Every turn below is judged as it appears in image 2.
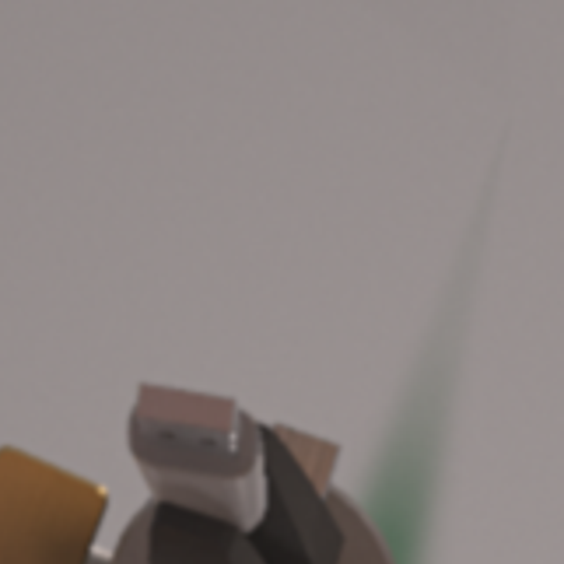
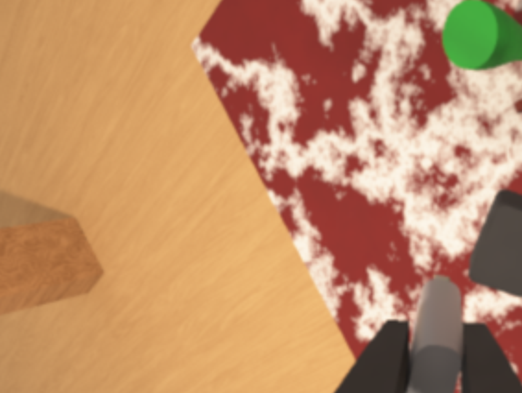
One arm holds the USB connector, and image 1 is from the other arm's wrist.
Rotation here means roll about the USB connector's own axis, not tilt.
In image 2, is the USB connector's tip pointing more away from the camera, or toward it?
Away
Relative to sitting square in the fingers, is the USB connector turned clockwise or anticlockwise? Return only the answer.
Clockwise
